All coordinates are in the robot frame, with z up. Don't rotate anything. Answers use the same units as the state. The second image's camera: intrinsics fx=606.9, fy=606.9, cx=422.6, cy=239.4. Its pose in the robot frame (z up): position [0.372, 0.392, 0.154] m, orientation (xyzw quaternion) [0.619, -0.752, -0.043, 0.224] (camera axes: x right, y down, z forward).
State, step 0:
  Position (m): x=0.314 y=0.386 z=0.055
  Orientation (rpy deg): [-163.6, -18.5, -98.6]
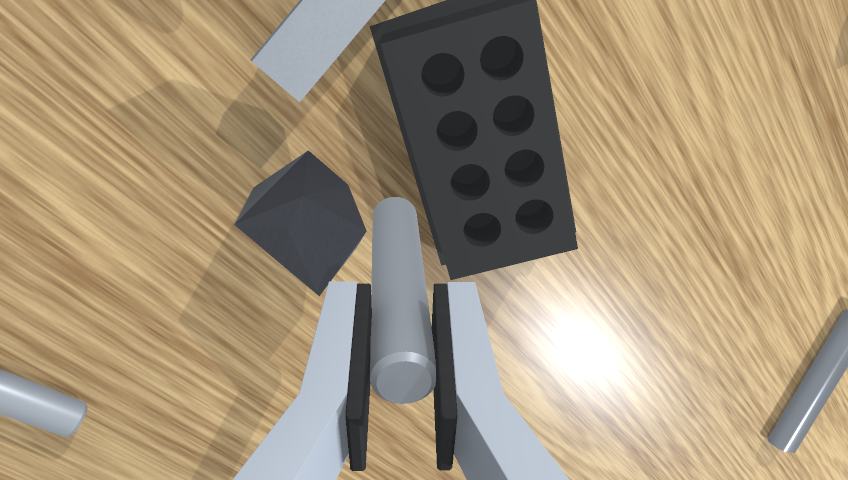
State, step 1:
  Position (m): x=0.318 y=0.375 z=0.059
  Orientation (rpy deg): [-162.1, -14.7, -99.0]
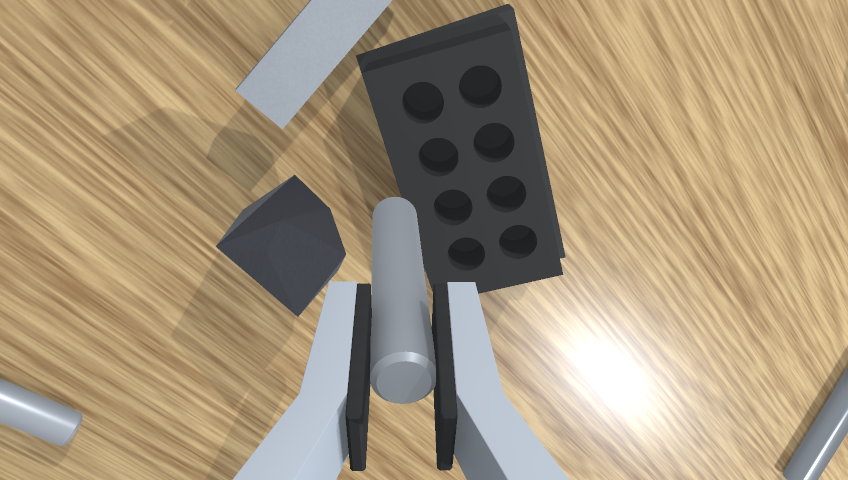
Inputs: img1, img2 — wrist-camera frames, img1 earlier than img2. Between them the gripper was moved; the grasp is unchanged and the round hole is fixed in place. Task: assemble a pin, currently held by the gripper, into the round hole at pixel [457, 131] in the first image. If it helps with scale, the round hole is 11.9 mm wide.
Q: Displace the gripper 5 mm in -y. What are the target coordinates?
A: x=0.318 y=0.370 z=0.059
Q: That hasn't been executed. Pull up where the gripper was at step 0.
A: x=0.314 y=0.386 z=0.055
